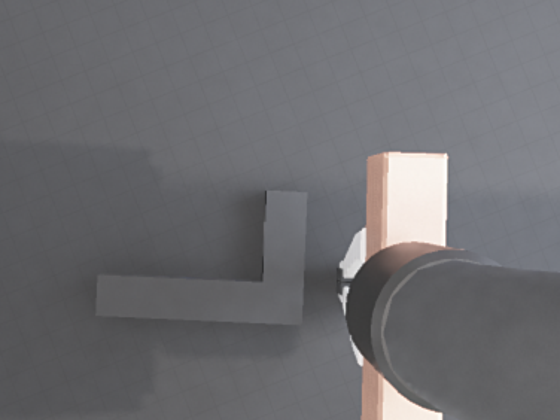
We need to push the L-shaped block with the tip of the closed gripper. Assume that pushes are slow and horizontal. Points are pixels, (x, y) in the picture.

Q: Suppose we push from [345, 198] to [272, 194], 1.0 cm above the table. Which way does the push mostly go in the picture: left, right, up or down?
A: left

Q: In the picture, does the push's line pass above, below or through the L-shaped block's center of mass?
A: Above it

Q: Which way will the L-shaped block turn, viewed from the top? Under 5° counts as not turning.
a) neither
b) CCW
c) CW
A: b
